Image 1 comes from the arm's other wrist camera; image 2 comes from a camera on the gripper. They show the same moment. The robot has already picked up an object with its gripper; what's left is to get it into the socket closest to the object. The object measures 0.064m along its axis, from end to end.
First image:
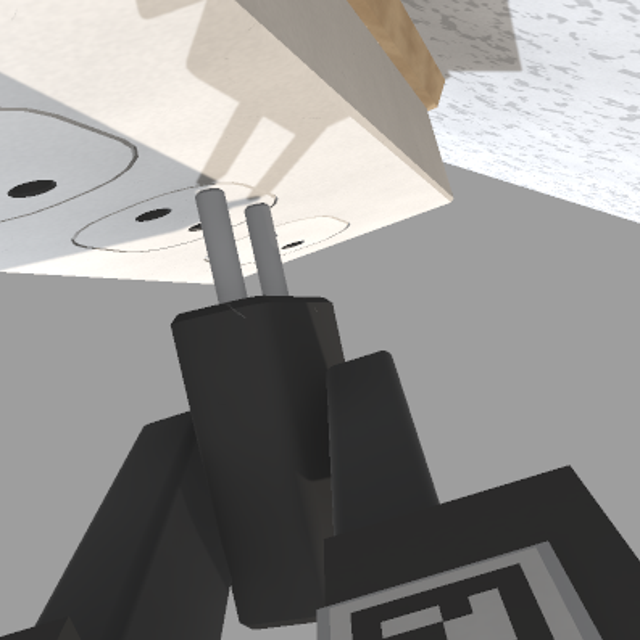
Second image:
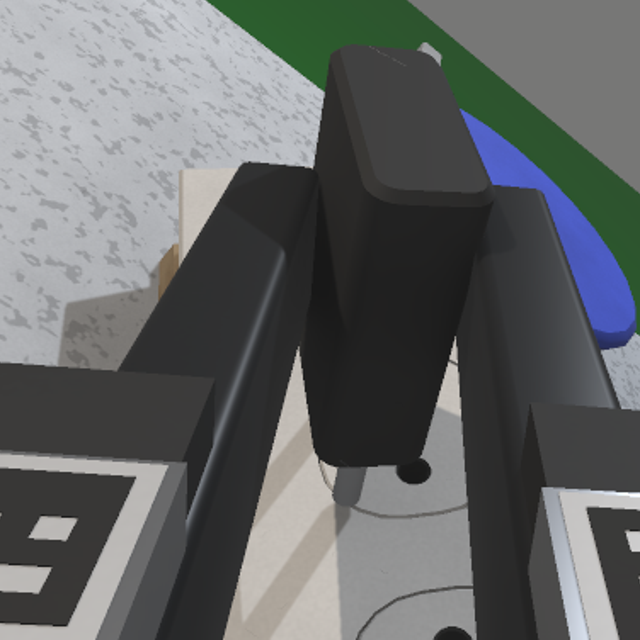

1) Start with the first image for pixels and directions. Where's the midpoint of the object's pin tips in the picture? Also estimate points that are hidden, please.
(234, 198)
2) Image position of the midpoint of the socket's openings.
(180, 220)
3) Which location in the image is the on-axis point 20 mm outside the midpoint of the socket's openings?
(217, 335)
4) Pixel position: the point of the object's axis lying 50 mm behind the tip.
(301, 504)
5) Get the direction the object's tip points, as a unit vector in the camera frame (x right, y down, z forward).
[-0.21, -0.97, -0.10]
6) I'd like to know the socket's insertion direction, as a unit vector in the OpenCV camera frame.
[-0.30, -0.95, -0.07]
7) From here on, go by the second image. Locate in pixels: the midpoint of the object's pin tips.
(337, 450)
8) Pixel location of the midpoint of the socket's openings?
(403, 426)
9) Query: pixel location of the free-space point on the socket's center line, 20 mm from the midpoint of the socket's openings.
(413, 341)
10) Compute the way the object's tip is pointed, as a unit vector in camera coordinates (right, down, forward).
[-0.22, 0.79, 0.57]
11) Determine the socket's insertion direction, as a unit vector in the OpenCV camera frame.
[-0.12, 0.79, 0.60]
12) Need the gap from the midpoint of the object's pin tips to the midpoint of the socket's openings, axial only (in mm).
1 mm
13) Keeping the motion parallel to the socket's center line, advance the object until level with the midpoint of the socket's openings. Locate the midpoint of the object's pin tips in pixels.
(337, 454)
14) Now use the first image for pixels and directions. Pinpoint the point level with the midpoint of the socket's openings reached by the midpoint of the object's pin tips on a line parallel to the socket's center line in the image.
(232, 192)
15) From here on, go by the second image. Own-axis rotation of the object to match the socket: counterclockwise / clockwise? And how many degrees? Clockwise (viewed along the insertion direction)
Clockwise, 1 degree
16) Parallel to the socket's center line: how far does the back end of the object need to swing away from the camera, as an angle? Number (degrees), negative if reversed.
-1
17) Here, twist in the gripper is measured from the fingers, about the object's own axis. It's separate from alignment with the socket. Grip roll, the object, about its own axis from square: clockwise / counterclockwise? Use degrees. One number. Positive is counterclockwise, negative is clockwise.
13
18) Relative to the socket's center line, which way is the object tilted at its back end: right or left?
Right
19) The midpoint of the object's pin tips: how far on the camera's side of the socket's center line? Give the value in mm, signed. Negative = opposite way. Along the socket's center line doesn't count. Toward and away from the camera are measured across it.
7
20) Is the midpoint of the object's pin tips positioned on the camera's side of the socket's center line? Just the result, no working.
Yes
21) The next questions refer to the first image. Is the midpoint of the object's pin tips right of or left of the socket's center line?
Right
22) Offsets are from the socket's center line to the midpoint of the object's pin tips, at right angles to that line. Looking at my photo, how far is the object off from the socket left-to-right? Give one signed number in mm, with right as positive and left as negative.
+9 mm
